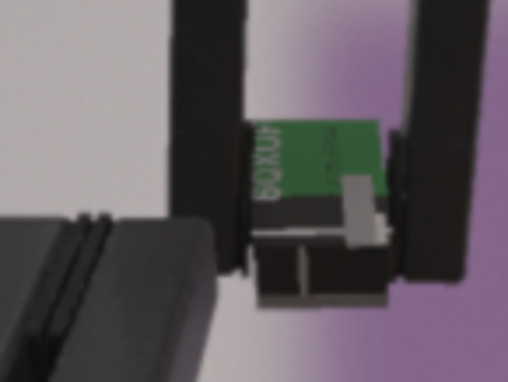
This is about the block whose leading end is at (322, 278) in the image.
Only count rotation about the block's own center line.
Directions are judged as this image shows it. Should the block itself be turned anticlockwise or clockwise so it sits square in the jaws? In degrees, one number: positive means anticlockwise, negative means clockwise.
-5

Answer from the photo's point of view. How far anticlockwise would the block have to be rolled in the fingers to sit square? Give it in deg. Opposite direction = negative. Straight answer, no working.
-5

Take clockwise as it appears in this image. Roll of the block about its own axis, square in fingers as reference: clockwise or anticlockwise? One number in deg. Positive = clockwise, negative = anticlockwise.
-5
